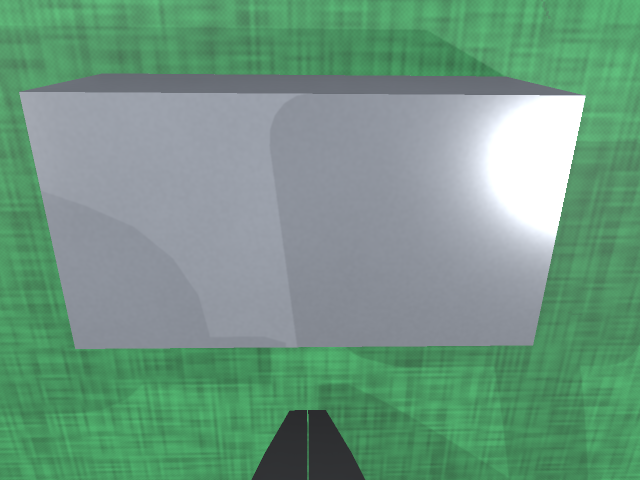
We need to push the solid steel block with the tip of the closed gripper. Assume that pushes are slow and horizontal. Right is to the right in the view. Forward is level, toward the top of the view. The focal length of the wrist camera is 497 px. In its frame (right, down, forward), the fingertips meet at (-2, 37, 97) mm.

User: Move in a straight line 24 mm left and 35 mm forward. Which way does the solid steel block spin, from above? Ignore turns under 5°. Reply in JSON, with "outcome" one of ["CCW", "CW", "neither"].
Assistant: {"outcome": "CW"}
